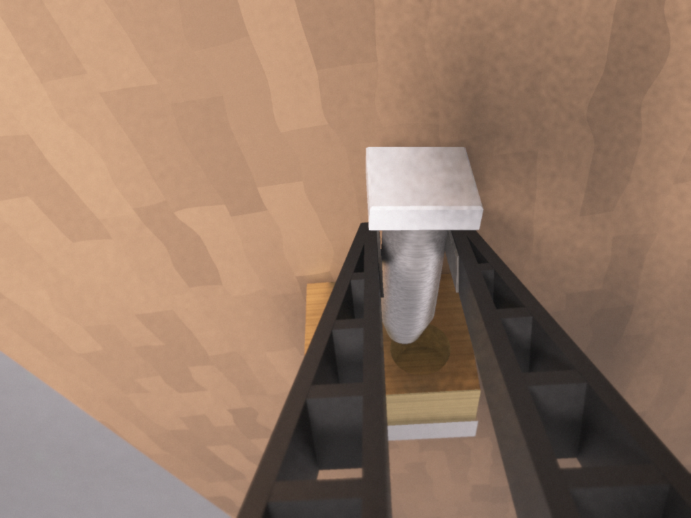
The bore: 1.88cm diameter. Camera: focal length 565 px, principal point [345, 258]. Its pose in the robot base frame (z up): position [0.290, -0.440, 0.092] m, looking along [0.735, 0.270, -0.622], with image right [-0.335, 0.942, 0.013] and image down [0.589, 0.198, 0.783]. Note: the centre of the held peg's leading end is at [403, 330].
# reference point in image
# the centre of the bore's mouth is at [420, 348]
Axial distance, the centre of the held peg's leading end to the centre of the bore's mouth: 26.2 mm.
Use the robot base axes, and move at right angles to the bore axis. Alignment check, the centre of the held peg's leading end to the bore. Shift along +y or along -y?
+y
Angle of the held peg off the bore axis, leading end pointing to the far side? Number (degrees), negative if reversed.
-8
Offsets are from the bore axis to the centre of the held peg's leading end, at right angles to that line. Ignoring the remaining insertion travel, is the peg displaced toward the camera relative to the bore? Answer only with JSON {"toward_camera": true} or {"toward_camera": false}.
{"toward_camera": true}
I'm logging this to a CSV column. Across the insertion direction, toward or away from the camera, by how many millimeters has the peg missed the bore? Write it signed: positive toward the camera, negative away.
9
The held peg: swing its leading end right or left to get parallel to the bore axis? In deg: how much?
Right, 6°
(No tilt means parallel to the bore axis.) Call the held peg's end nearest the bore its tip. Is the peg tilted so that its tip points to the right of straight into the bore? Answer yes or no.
no
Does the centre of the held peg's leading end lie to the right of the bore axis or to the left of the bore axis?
Left
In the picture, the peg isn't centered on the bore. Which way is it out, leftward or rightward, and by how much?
Leftward, 5 mm
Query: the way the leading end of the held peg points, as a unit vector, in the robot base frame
[0.93, 0.33, 0.14]
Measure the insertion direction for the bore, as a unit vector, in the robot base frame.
[0.90, 0.43, 0.00]
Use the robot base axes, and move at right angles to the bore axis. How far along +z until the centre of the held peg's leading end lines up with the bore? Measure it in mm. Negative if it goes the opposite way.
-9
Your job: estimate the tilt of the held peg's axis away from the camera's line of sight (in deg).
40°
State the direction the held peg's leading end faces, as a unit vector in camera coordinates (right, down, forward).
[0.00, 0.72, 0.69]
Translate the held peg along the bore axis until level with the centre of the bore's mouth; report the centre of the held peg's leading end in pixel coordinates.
[405, 374]
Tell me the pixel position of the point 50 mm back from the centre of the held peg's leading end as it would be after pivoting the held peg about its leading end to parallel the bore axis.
[397, 200]
